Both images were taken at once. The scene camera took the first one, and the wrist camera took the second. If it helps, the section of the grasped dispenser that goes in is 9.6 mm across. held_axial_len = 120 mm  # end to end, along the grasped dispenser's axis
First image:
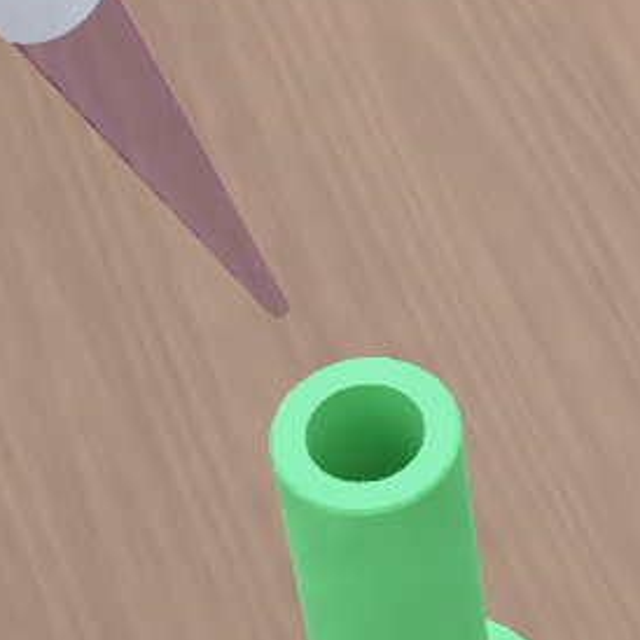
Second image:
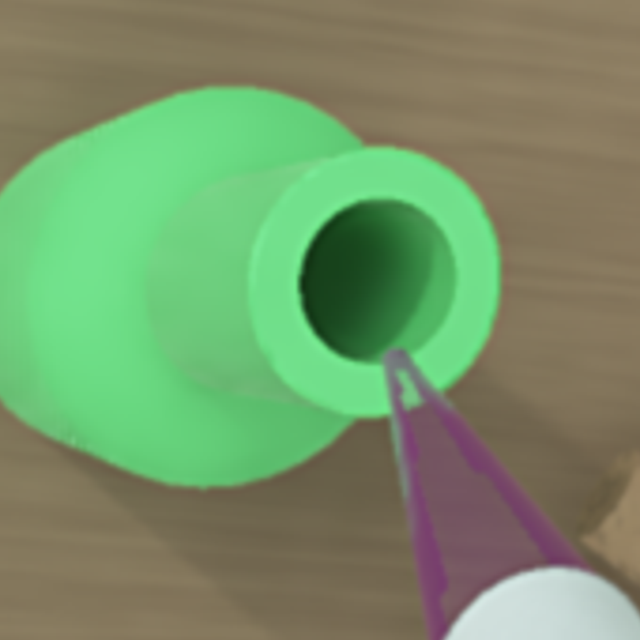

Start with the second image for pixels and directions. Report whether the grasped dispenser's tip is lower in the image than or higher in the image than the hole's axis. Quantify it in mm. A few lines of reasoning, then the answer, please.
Tip at (395, 362), hole at (378, 280)
Gap along the axis ≈ 20.1 mm
Pushed straight in, it lands at (330, 355)
Its miss has a component of 74.9 px down in the image
Scale that way ≈ 14.46 px/mm
Offset = 74.9 / 14.46 = 5.2 mm
Answer: Lower, 5.2 mm

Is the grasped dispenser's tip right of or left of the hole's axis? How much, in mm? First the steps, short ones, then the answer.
Tip at (395, 362), hole at (378, 280)
Gap along the axis ≈ 20.1 mm
Pushed straight in, it lands at (330, 355)
Its miss has a component of 44.5 px left
Scale that way ≈ 13.65 px/mm
Offset = 44.5 / 13.65 = 3.3 mm
Answer: Left, 3.3 mm

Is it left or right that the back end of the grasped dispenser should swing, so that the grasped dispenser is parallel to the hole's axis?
Right

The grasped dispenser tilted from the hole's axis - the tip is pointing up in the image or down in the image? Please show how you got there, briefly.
Tip at (395, 362)
30 mm back along its center line: (473, 529)
If it were straight, that would be at (525, 375)
The difference has a component of 154.0 px down in the image
At about 19.55 px/mm, that's 154.0 / 19.55 = 7.9 mm
Its back end leans asin(7.9 / 30) = 15° that way, so its tip points up in the image
Answer: Up
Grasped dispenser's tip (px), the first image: (279, 309)
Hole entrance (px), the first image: (365, 432)
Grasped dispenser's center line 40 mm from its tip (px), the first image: (96, 60)
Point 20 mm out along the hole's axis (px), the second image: (448, 279)
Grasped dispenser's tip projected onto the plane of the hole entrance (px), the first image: (302, 431)

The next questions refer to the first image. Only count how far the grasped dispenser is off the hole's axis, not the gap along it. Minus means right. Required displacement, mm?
-5.9 mm

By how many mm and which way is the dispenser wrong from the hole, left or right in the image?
5.9 mm left
